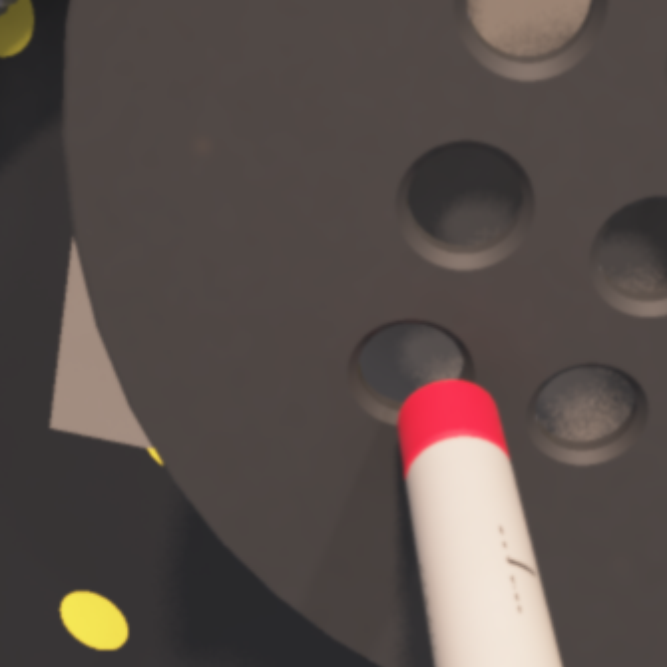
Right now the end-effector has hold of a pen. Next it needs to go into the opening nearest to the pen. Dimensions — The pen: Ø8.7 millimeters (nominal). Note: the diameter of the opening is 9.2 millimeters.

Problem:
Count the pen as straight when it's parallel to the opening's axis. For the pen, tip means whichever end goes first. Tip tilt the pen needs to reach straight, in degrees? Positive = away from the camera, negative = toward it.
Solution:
+2°
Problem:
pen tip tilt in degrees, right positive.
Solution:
-5
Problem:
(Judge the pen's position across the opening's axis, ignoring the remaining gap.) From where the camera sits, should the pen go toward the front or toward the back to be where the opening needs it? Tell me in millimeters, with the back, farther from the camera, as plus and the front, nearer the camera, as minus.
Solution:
-2.9 mm
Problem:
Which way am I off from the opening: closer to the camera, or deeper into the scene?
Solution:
Deeper into the scene.
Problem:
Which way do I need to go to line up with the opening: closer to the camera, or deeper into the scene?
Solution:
Closer to the camera.
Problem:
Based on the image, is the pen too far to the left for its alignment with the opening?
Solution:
No
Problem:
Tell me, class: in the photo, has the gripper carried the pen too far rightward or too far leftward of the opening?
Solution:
It has carried it too far rightward.
